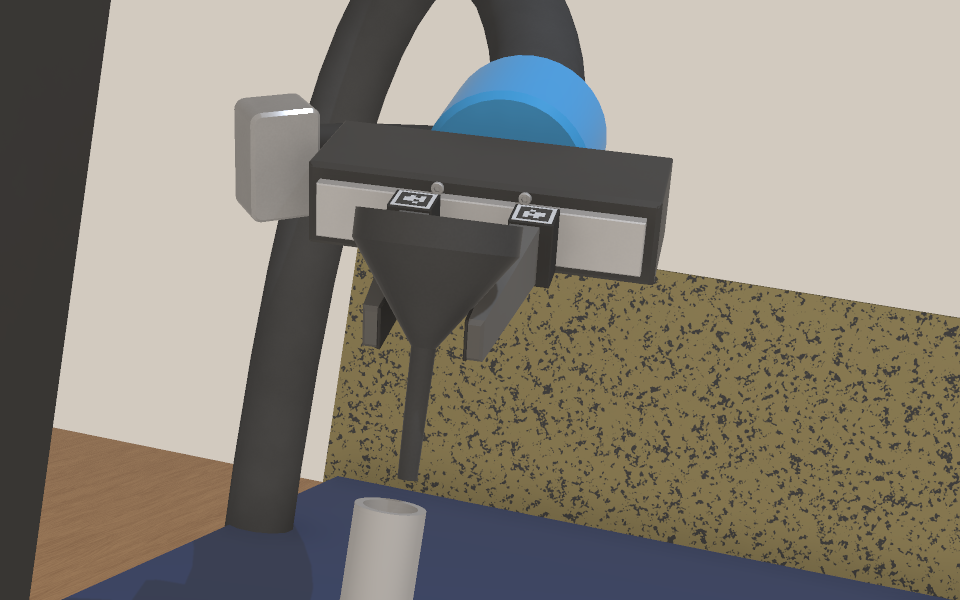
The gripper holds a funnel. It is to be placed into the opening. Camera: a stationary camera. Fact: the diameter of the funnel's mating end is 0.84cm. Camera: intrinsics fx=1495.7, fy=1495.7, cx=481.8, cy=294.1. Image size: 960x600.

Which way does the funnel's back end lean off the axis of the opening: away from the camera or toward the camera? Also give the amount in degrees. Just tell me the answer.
Away, 1 deg
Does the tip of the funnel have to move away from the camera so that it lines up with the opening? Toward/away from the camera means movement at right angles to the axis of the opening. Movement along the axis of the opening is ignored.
No
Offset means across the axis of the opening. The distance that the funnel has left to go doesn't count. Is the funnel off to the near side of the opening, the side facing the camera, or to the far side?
far
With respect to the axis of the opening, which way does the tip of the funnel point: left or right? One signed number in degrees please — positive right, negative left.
2
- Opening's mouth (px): (390, 506)
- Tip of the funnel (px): (407, 479)
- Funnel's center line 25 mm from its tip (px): (416, 404)
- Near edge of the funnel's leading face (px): (407, 480)
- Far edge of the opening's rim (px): (391, 500)
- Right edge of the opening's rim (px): (418, 510)
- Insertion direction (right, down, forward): [-0.15, 0.99, 0.06]
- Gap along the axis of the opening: 8 mm
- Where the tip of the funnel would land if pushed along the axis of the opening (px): (403, 501)
